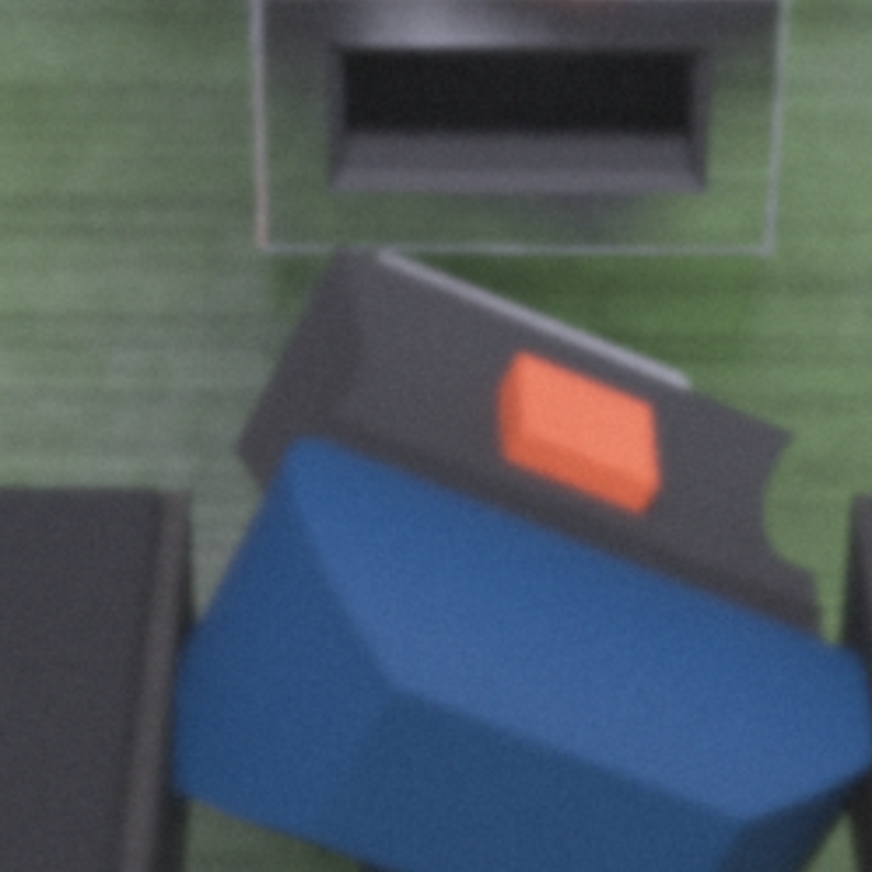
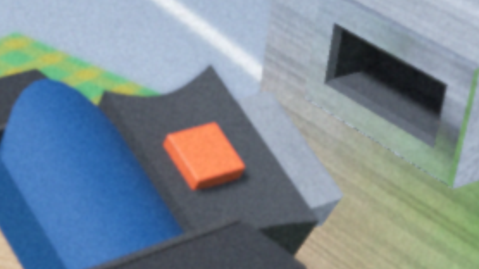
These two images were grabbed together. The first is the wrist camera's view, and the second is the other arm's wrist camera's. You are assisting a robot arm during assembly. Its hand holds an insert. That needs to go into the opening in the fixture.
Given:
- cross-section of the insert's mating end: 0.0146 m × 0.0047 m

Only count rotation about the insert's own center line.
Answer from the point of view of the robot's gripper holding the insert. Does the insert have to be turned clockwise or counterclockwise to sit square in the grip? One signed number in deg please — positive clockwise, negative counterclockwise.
-25
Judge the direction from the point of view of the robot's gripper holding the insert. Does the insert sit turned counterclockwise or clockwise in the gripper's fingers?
clockwise
